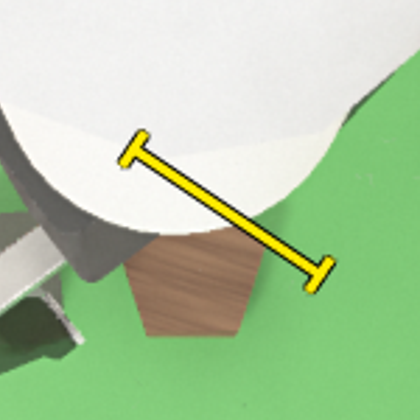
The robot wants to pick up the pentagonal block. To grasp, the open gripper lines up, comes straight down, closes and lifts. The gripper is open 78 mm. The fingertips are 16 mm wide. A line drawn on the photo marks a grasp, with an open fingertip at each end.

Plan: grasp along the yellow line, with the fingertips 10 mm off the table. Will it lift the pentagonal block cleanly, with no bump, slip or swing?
Yes.
